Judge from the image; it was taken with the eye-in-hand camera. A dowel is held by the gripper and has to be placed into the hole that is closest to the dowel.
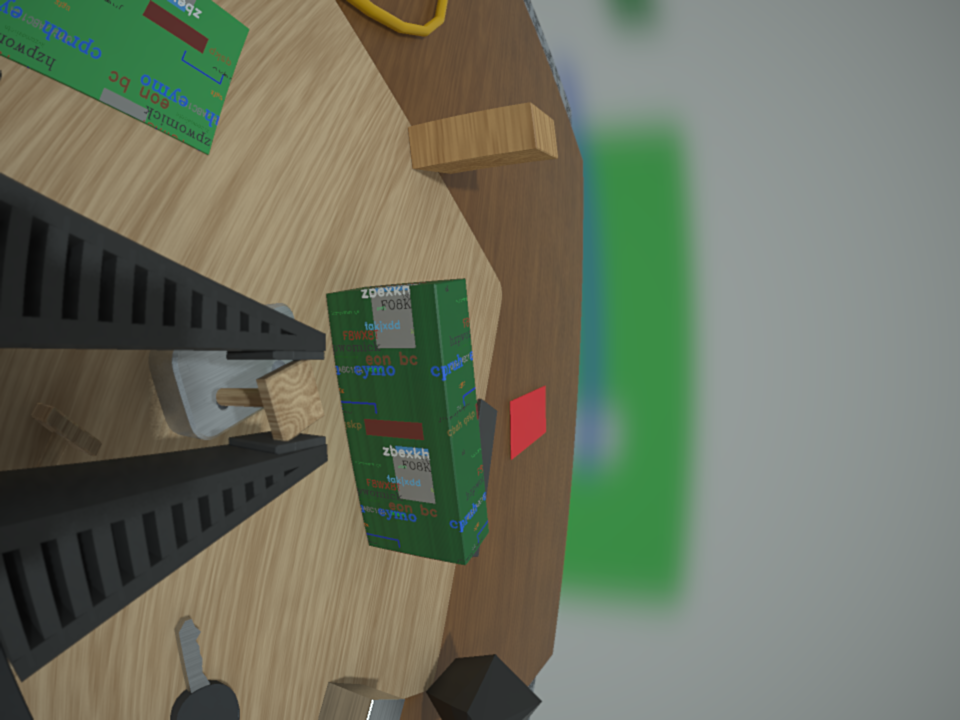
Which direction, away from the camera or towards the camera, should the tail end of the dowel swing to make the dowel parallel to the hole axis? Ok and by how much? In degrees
0°
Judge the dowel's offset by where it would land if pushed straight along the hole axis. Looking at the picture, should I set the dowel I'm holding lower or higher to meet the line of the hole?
lower
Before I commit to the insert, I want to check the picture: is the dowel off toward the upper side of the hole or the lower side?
It's off toward the upper side in the picture.
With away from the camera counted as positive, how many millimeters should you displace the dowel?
5.6 mm
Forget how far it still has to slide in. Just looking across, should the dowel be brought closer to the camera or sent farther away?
farther away
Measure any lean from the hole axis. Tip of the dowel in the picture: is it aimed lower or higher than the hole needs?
lower
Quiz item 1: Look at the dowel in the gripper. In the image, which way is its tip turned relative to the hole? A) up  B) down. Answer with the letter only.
B
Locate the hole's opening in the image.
(224, 400)
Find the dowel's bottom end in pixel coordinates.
(222, 396)
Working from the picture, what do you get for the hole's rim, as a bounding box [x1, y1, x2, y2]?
[217, 391, 230, 409]
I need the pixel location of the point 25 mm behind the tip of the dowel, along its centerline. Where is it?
(288, 398)
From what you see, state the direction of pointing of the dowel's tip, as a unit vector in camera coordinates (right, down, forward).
[-0.93, 0.03, 0.37]
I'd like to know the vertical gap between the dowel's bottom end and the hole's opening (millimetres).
6.7 mm
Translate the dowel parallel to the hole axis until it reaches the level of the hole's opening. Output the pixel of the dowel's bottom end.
(208, 395)
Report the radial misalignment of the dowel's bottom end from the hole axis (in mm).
5.7 mm
